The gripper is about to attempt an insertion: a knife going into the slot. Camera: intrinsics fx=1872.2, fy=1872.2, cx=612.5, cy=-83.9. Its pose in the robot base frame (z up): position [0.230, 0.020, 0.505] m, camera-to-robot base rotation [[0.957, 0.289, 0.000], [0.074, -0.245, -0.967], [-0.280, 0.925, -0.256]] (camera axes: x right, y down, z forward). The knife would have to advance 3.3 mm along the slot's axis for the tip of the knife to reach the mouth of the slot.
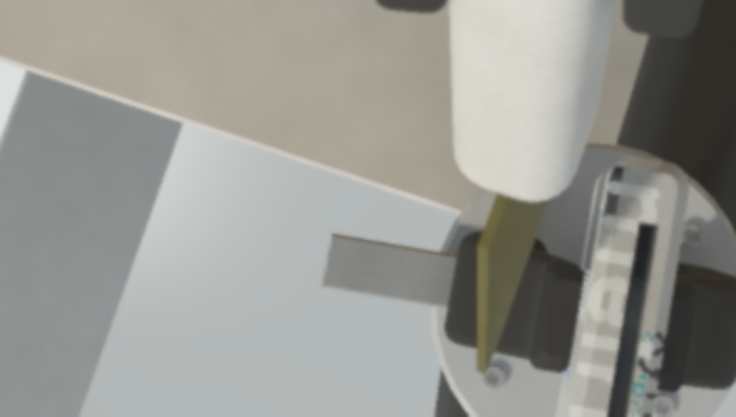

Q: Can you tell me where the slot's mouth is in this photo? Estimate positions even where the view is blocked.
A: [631, 328]

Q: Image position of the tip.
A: [514, 290]

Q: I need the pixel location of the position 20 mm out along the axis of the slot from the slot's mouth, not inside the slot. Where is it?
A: [641, 336]

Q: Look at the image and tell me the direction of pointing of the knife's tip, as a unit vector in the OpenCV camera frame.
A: [-0.07, 0.44, 0.90]

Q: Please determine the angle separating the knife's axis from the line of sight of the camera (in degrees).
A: 14.7°

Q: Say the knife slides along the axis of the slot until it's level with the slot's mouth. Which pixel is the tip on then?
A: [514, 289]

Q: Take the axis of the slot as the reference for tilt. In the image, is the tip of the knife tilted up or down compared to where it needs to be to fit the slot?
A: down

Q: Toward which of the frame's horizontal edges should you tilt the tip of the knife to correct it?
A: Toward the top edge

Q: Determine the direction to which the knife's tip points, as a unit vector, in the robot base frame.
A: [0.06, -0.98, 0.19]

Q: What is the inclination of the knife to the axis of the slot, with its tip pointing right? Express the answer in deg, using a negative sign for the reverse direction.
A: -1.1

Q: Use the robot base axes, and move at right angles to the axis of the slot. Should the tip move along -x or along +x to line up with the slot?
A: +x

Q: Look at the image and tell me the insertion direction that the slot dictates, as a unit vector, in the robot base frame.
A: [0.00, -1.00, -0.09]

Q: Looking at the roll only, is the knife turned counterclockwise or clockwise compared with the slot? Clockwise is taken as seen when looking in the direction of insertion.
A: clockwise

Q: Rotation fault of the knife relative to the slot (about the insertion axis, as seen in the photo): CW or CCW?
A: CW

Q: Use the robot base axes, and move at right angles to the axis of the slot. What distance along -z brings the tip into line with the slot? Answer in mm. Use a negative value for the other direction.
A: 0

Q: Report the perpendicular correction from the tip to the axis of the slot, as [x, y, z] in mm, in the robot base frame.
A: [17.3, 0.0, 0.5]

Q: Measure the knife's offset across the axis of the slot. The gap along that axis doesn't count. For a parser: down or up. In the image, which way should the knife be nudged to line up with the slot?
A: down

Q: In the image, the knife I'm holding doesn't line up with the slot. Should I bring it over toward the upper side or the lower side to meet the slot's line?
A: lower
